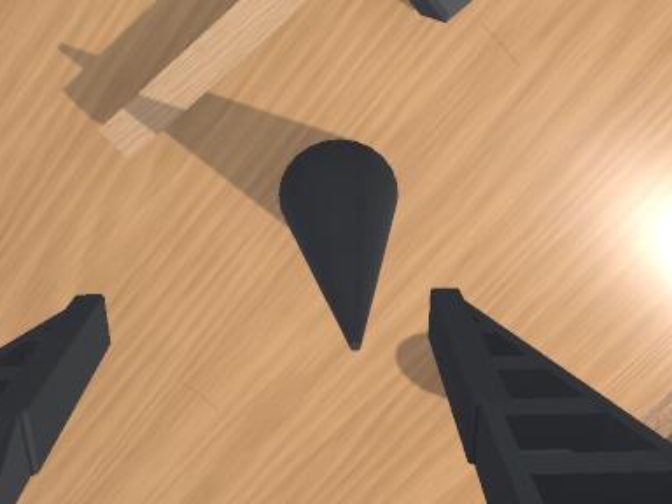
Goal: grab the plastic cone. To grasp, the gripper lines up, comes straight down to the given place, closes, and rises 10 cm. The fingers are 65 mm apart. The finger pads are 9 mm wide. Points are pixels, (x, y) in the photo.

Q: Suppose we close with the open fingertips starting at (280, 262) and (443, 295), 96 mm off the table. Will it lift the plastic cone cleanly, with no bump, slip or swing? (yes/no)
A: no
